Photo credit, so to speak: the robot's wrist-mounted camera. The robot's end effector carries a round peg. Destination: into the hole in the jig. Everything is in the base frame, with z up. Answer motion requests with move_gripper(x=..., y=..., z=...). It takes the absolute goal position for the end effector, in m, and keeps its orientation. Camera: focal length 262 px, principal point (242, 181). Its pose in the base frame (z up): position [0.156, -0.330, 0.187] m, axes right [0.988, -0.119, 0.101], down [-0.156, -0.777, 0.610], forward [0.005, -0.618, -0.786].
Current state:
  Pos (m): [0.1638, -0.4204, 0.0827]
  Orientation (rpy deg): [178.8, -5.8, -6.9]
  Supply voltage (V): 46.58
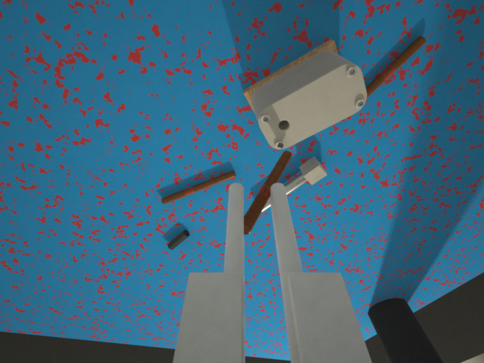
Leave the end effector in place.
move_gripper(x=0.1638, y=-0.4204, z=0.0827)
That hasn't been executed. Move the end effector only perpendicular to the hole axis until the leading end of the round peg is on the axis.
move_gripper(x=0.1633, y=-0.4023, z=0.0827)
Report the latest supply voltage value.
46.58 V
